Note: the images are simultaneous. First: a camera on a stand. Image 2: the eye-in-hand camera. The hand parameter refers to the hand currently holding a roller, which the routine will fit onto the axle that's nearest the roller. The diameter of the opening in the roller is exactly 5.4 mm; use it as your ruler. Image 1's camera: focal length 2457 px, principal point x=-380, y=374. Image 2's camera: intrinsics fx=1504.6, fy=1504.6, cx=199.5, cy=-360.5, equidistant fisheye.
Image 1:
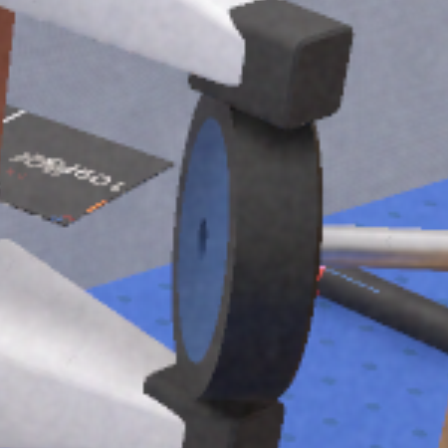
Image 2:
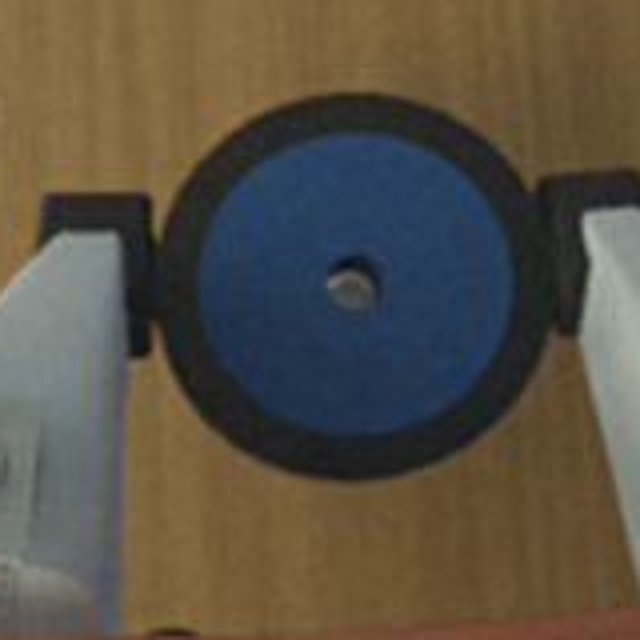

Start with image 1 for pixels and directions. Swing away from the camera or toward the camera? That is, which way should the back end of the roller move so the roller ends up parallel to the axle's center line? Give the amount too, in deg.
0°
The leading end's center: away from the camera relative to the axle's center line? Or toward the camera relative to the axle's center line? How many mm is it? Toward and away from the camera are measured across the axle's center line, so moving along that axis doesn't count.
0.0 mm
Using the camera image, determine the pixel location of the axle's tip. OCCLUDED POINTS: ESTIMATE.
x=299, y=244
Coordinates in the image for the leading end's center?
x=284, y=244
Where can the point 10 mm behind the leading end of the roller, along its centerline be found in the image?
x=202, y=240
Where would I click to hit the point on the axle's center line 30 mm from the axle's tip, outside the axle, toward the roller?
x=54, y=233
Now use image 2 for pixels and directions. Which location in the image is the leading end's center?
x=348, y=297
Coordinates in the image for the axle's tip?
x=345, y=301
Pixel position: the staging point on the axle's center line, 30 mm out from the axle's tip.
x=374, y=246
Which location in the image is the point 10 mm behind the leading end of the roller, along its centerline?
x=356, y=281
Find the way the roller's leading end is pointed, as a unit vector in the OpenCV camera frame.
[0.01, 0.56, 0.83]
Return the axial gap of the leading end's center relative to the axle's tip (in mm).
1.8 mm
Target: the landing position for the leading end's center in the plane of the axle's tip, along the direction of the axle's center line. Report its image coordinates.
x=346, y=300
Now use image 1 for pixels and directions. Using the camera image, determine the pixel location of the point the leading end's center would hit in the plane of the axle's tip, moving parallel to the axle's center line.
x=299, y=245
